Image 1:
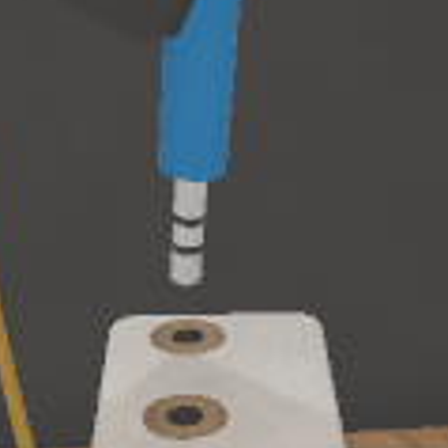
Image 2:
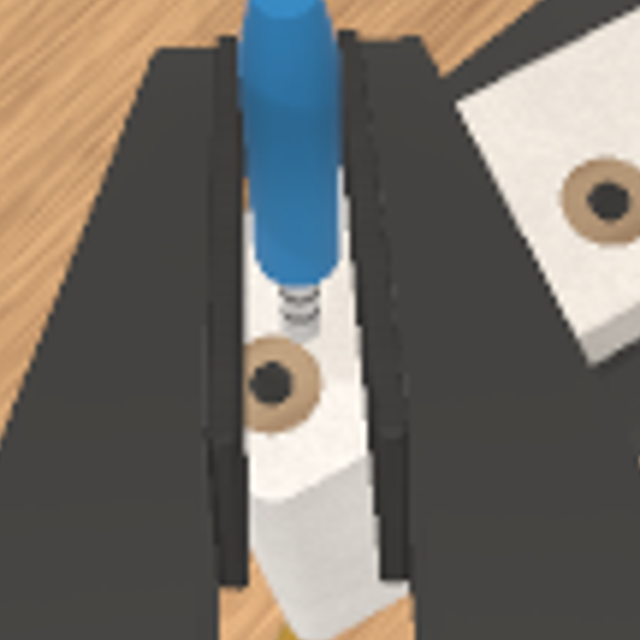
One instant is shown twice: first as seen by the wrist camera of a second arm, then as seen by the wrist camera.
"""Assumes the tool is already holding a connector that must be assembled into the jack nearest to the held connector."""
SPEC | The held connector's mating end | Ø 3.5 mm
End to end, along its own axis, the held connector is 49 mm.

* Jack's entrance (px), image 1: (187, 336)
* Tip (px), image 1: (185, 280)
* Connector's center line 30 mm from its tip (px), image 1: (201, 13)
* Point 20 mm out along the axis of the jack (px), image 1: (182, 178)
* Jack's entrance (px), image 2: (271, 384)
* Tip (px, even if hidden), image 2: (301, 328)
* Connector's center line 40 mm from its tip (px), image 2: (288, 64)
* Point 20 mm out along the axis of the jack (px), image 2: (252, 305)
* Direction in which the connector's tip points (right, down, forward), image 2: [0.04, 0.65, 0.75]
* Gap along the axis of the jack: 9.3 mm
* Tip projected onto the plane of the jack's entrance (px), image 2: (308, 363)
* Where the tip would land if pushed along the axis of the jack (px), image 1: (187, 351)

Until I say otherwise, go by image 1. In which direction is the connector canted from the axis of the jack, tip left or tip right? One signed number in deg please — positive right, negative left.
-5

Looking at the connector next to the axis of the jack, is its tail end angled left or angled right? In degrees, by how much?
Right, 5 deg

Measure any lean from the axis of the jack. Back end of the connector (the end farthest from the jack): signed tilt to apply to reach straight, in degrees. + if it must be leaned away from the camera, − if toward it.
6°

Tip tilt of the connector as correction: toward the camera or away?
As correction, the tip should be tilted 6° toward the camera.

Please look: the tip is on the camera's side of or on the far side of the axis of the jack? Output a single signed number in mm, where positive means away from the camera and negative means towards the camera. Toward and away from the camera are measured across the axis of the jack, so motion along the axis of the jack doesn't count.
-3.9

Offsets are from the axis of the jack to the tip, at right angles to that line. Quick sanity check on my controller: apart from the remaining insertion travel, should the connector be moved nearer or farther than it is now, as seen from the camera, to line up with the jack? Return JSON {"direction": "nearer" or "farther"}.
{"direction": "farther"}

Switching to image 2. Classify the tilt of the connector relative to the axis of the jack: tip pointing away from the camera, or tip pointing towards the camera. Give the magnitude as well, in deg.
Towards, 6 deg

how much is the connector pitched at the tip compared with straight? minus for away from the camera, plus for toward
+6°
